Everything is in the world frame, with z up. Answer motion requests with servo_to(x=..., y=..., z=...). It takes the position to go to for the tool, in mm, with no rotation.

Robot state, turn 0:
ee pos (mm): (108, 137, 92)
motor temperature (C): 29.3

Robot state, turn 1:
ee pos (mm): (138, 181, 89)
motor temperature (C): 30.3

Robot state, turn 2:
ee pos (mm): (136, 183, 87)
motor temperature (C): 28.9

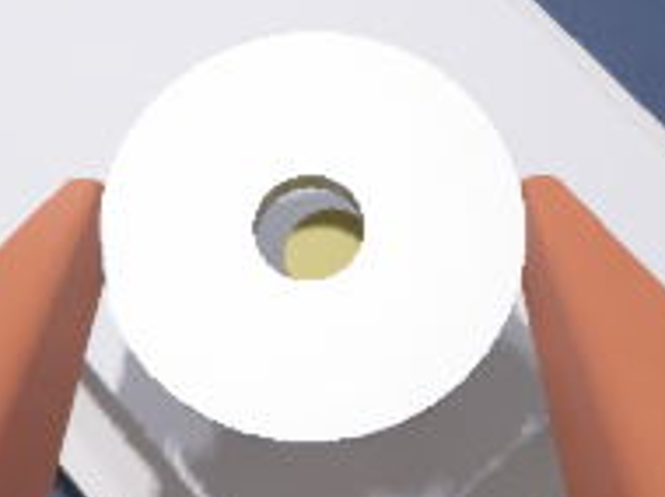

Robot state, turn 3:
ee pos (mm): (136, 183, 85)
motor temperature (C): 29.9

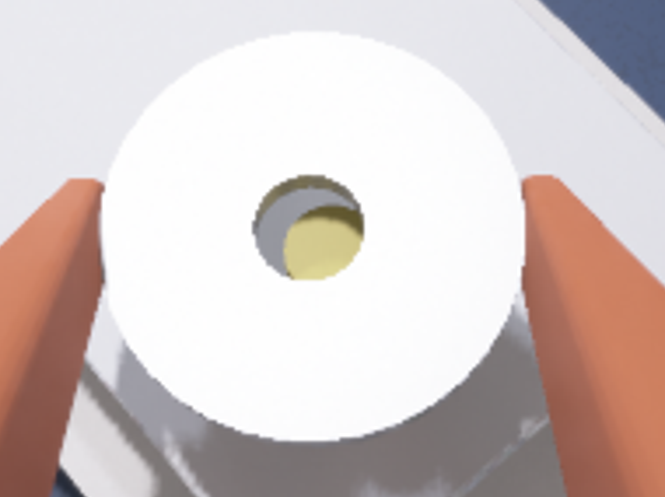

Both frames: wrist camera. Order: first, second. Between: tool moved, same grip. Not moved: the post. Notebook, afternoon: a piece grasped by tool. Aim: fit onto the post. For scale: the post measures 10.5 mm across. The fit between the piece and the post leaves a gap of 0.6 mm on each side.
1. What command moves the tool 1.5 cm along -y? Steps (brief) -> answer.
Now at (136, 183, 85)
Move by (0, -15, 0)
x: 136 + 0 = 136
y: 183 - 15 = 168
z: 85 + 0 = 85
=> servo_to(x=136, y=168, z=85)
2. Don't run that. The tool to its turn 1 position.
servo_to(x=138, y=181, z=89)
